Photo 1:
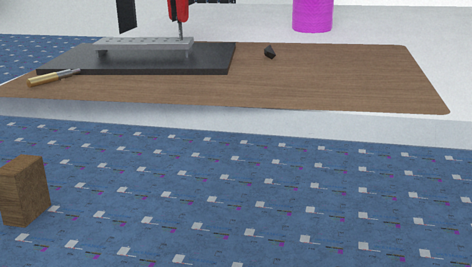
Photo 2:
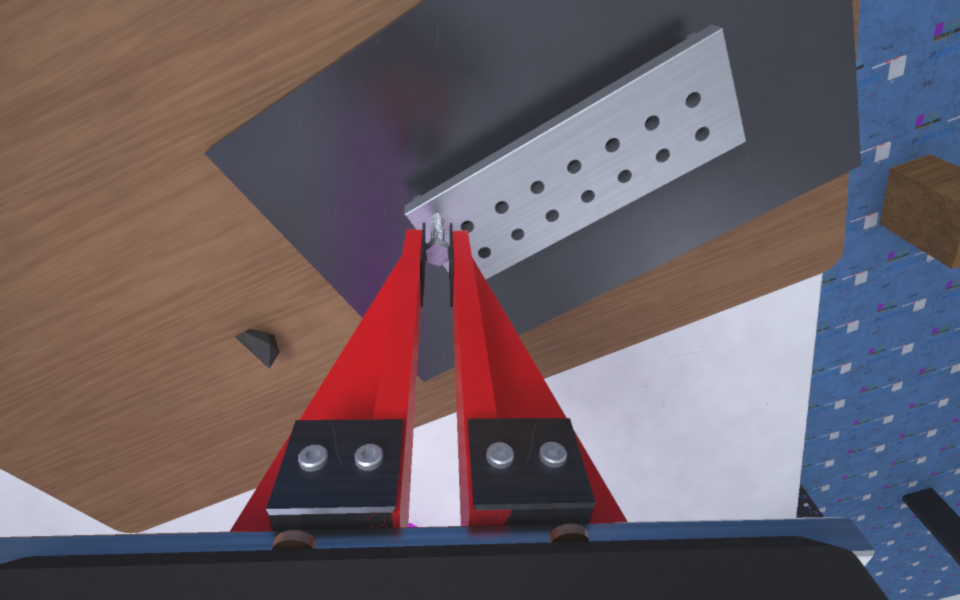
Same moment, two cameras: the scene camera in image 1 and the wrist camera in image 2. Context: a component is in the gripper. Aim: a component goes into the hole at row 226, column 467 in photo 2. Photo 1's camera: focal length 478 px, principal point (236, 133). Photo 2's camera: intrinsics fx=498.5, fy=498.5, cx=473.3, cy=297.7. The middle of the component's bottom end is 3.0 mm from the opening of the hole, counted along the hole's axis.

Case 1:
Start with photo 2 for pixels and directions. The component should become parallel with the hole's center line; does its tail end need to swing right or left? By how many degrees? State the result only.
Right, 3°
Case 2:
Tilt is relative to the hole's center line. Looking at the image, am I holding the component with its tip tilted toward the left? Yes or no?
No
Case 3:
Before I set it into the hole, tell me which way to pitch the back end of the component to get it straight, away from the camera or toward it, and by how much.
Away from the camera by 6°
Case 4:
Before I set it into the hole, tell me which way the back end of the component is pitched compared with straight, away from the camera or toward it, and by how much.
Toward the camera by 6°
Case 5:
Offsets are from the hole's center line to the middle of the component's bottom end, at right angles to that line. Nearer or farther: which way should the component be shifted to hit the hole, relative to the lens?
Farther
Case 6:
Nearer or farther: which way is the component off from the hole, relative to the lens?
Nearer
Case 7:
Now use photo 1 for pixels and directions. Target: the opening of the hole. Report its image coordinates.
(177, 40)
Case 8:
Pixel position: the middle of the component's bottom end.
(181, 40)
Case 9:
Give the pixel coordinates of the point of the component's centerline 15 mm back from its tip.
(180, 28)
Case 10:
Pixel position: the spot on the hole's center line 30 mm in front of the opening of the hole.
(175, 16)
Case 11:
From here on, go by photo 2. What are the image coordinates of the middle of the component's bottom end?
(437, 218)
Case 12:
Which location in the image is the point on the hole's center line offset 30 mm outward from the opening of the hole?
(477, 270)
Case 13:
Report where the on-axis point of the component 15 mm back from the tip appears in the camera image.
(437, 236)
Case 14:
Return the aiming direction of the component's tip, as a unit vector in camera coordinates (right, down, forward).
[-0.06, -0.53, 0.85]
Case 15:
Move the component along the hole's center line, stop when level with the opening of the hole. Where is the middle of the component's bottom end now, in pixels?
(437, 215)
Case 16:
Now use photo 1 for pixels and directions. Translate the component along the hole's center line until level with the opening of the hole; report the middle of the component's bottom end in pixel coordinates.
(181, 42)
